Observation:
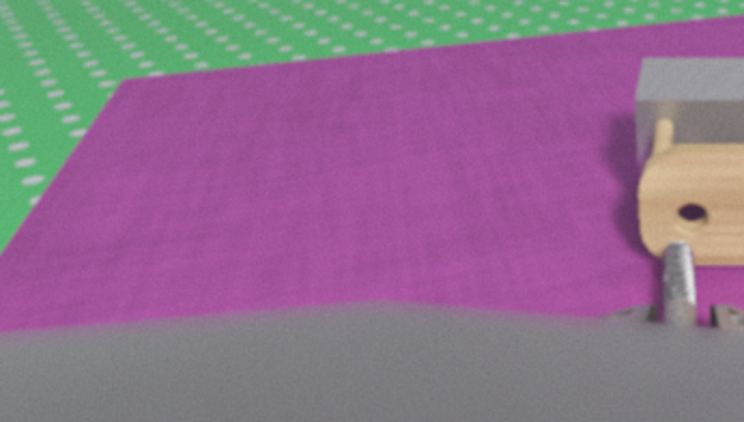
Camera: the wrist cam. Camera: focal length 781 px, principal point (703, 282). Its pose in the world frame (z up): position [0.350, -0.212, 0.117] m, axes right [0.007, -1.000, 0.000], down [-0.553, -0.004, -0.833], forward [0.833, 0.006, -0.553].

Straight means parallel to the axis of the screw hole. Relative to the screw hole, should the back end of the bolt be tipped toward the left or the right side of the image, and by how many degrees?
Toward the left side, 2 degrees
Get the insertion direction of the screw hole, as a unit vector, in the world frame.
[1.00, 0.01, 0.00]
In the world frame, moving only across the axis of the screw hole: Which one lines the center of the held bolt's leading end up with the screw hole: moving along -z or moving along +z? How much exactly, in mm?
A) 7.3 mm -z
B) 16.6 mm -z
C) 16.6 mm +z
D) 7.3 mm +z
D
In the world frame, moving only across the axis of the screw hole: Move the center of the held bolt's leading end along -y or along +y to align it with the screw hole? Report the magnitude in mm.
-y, 3.6 mm
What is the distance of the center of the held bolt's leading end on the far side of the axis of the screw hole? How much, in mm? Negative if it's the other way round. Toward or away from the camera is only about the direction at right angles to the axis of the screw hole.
7.4
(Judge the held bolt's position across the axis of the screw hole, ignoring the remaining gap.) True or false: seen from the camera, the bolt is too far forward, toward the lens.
False
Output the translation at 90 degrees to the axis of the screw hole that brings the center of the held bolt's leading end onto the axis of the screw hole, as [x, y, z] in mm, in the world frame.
[0.0, -3.6, 7.3]
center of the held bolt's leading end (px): (678, 252)
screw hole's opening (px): (691, 219)
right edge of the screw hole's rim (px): (707, 219)
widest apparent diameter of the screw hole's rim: 33 px
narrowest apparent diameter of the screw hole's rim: 28 px
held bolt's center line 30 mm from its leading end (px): (680, 322)
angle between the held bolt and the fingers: 28°
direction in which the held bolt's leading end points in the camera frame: [-0.04, -0.57, 0.82]
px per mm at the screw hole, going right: 3.8
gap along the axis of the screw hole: 4.9 mm
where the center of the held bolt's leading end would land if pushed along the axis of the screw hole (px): (678, 242)
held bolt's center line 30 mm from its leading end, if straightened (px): (674, 319)
